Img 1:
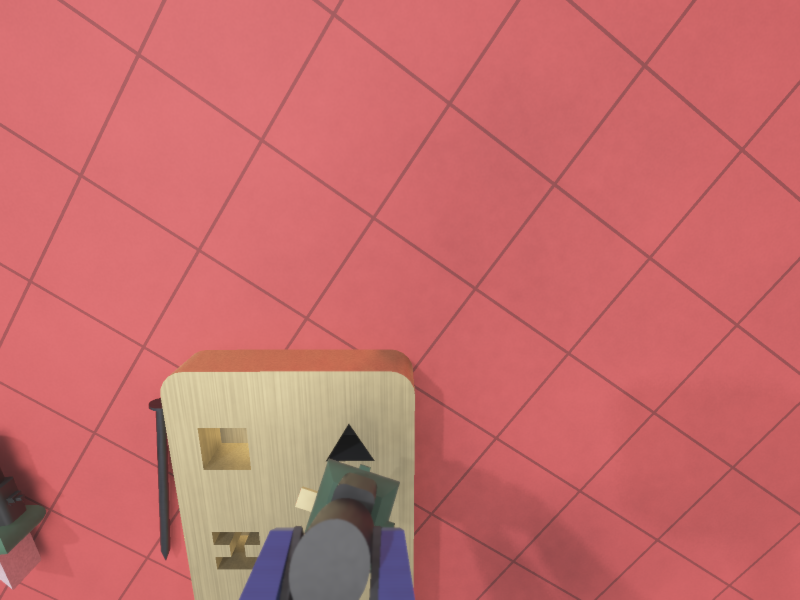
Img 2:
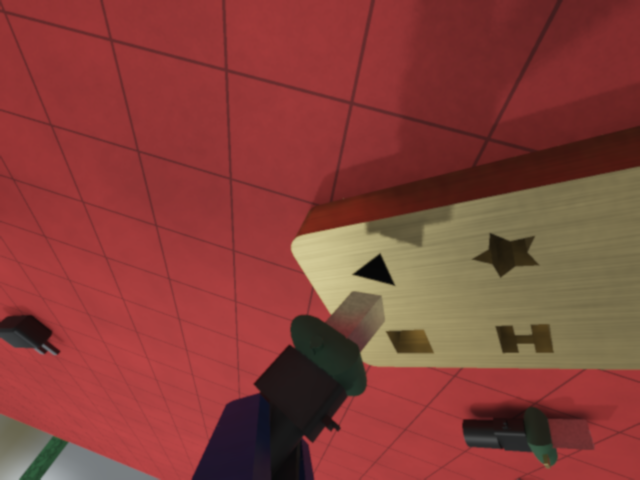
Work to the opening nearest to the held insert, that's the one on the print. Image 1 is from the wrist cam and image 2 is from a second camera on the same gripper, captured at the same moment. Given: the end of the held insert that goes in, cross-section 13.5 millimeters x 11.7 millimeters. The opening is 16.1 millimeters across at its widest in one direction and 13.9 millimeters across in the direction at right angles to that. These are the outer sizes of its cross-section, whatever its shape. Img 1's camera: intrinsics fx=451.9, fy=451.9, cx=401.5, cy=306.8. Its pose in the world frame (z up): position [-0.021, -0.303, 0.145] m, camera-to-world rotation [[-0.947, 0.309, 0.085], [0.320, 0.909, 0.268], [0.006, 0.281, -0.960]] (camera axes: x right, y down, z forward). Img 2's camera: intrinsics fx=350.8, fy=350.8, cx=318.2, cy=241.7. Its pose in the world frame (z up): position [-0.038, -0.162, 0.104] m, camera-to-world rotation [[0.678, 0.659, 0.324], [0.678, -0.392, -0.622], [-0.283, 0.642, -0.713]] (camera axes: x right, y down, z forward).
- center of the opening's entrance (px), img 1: (349, 448)
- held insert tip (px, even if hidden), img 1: (357, 495)
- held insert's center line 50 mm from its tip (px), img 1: (334, 556)
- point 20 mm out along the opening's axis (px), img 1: (342, 490)
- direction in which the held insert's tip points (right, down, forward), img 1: [-0.01, 0.19, 0.98]
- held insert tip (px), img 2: (373, 301)
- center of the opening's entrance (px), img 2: (375, 271)
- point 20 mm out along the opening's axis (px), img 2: (364, 317)
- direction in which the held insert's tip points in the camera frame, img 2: [0.65, -0.64, 0.41]
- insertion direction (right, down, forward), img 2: [0.28, -0.64, 0.71]
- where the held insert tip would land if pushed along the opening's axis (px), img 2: (382, 261)
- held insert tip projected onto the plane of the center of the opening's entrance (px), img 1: (362, 459)
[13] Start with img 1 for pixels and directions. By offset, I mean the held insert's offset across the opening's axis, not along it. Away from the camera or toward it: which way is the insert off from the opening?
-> away
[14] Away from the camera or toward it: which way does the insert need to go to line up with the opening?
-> toward
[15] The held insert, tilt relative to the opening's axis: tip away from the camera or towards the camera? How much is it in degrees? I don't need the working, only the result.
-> away, 27°
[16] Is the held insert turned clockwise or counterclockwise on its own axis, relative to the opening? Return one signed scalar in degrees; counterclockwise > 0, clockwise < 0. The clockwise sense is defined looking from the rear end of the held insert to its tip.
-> -18
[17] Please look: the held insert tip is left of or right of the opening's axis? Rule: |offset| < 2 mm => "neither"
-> right
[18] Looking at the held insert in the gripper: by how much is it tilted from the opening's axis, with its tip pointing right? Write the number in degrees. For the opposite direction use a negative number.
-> 4
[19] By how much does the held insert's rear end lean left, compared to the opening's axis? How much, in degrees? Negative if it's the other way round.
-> 4
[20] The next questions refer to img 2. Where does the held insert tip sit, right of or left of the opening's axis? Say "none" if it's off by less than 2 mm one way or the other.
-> none
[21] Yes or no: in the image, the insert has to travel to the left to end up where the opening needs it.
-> Yes
